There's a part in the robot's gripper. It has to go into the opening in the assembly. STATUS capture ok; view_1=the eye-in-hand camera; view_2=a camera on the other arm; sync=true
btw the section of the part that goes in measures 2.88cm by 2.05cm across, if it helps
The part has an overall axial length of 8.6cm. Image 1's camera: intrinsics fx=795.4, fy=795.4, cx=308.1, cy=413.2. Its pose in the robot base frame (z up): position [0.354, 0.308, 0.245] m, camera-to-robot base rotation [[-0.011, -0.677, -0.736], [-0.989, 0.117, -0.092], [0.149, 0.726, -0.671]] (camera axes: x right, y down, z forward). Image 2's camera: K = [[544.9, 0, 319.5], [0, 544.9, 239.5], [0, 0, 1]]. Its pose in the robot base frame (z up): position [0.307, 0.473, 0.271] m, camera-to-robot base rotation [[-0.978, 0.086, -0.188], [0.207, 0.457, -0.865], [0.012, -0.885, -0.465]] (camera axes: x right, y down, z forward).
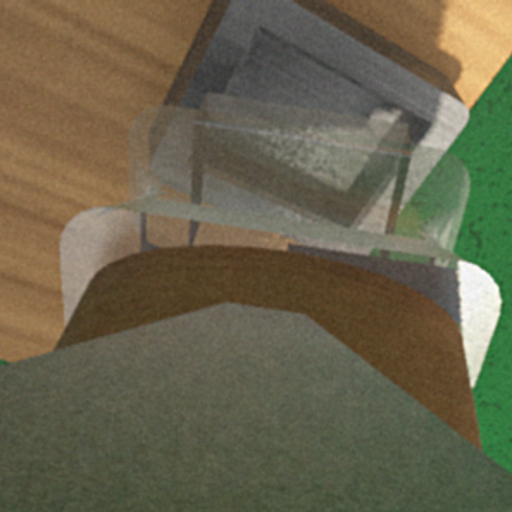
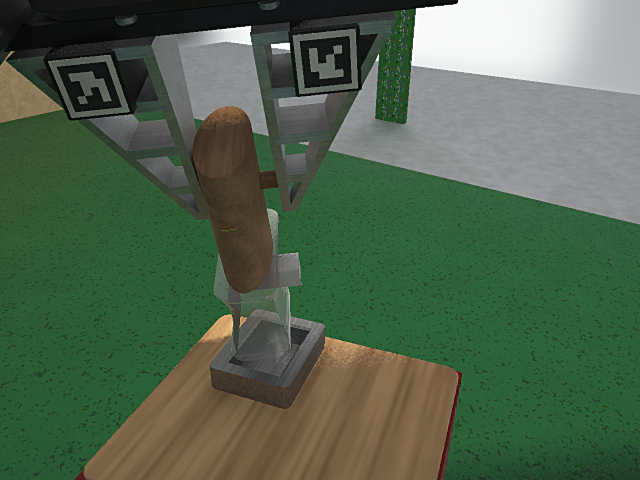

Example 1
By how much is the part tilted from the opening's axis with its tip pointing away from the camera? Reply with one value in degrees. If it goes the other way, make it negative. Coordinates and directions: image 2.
12
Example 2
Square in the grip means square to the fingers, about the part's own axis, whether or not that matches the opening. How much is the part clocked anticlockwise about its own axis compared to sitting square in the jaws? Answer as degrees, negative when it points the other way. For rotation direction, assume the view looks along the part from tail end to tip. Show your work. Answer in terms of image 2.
Across its tip, its midline runs from [241, 329] to [289, 324]
Square in the fingers, that would run from [241, 329] to [289, 324]
So it's rolled about 0°
=> 0
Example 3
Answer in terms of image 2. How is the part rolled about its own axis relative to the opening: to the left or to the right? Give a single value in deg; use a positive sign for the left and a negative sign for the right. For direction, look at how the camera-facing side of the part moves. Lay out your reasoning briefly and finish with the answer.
Across its tip, its midline runs from [241, 329] to [289, 324]
Matched to the opening, that would run from [243, 321] to [287, 331]
So it's rolled about 23° to the right
=> -23
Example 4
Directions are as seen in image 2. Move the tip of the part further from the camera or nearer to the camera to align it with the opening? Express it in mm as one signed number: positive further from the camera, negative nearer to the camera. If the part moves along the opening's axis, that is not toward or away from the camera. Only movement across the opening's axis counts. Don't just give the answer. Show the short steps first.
Image 2: tip at [265, 326], opening at [270, 344]
Image 1: tip at [299, 173], opening at [310, 143]
Let g be the gap along the axis, d the offset away from image 2's camera, and s the offset to the right in image 2
s ≈ -1.6 mm
In image 2 it looks 7.2 mm out along the axis: 0.78 g + 0.62 d = 7.2
In image 1 it looks -2.8 mm across the axis (right is positive): 0.94 d - 0.35 s = -2.8
Solving: g = 12.1 mm, d = -3.6 mm
=> 3.6
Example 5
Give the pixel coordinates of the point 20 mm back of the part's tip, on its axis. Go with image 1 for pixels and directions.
[290, 233]
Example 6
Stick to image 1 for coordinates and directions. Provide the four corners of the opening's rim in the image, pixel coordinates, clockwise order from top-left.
[261, 33], [425, 126], [349, 232], [193, 161]
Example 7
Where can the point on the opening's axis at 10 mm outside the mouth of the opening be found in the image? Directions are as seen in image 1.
[319, 175]
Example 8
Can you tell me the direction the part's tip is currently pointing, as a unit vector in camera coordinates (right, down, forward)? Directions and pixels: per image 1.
[0.05, -0.63, 0.77]
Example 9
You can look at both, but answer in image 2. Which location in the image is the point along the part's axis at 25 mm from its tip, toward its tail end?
[255, 282]
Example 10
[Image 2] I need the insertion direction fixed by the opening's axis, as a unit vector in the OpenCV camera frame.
[-0.01, 0.89, 0.47]
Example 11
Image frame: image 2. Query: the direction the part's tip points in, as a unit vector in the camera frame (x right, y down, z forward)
[0.08, 0.76, 0.65]
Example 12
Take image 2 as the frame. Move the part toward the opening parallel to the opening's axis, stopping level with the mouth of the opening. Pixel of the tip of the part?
[266, 350]
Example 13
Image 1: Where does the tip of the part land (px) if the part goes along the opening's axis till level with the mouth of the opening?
[289, 134]
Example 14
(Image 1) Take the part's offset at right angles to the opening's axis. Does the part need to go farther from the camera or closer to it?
Farther from the camera, by 2.7 mm.
